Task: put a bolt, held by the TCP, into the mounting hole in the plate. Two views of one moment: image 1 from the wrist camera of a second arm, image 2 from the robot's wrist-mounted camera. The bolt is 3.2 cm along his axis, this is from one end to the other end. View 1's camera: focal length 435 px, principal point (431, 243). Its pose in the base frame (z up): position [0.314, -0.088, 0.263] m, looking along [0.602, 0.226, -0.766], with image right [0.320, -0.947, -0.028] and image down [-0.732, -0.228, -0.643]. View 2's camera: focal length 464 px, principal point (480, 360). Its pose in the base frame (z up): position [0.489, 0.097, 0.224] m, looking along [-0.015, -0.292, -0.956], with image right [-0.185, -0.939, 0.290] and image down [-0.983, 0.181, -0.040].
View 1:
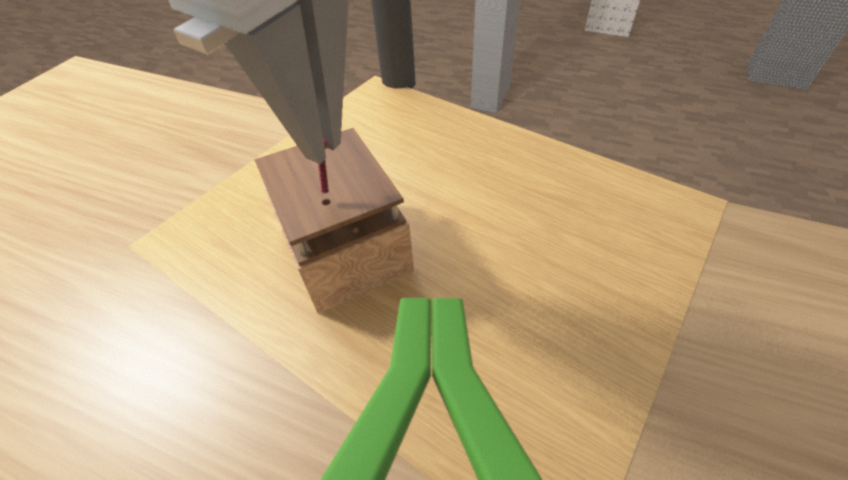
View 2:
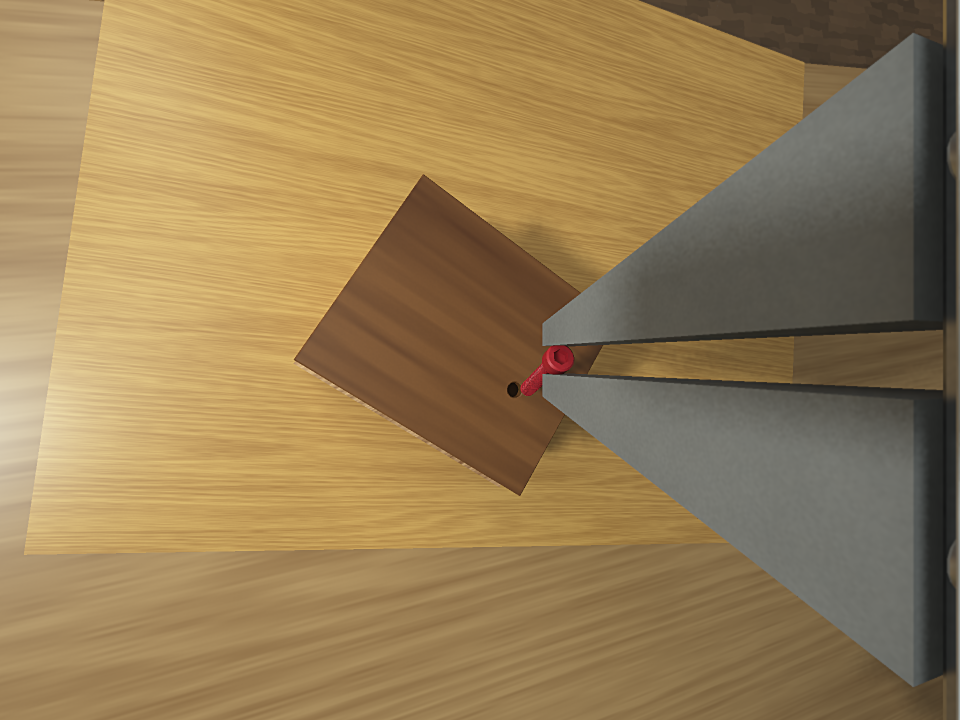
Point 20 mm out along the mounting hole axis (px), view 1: (319, 177)

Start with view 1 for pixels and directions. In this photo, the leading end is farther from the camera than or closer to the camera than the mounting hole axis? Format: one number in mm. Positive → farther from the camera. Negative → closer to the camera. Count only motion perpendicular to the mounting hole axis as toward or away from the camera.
-0.5
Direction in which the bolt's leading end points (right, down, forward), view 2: [-0.18, 0.32, 0.93]
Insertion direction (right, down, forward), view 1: [0.03, 0.64, 0.77]
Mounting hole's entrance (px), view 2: (515, 389)
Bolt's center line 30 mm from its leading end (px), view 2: (558, 359)

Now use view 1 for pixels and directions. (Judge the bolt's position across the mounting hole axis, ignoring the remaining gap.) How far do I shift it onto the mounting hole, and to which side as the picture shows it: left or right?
1.0 mm to the left

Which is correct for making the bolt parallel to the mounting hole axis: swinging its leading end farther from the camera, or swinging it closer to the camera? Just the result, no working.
Farther
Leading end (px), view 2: (527, 389)
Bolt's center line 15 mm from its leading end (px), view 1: (322, 168)
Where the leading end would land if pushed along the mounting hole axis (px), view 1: (328, 202)
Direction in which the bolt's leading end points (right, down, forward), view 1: [-0.03, 0.84, 0.54]
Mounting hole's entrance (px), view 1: (326, 202)
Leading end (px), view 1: (325, 192)
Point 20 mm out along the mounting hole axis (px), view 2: (539, 391)

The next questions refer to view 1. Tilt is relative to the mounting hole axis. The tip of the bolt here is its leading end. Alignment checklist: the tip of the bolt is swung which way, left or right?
left

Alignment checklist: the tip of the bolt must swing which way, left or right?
right
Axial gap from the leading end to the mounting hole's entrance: 8.5 mm
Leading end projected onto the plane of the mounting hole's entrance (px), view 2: (517, 388)
